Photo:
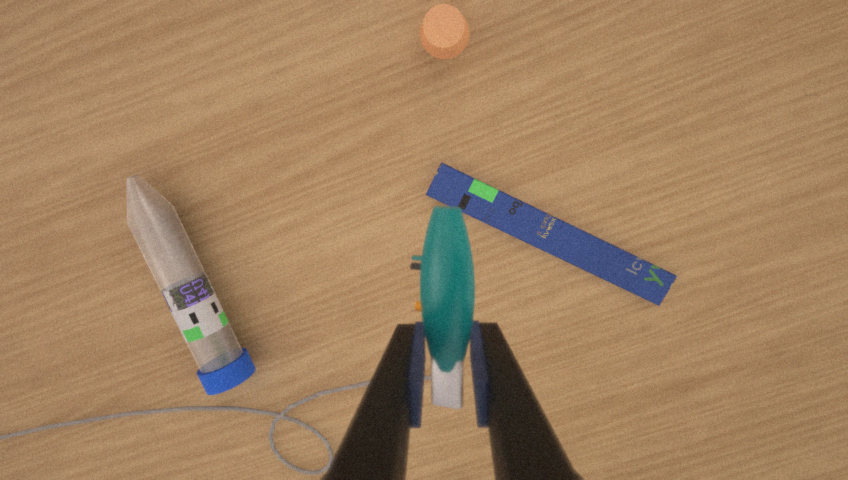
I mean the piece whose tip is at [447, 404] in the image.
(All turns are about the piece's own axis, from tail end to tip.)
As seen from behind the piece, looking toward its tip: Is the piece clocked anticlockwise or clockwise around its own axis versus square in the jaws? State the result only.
clockwise

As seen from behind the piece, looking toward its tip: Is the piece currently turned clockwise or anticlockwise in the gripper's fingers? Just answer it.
clockwise

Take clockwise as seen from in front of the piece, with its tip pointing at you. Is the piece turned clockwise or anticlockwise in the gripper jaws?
anticlockwise
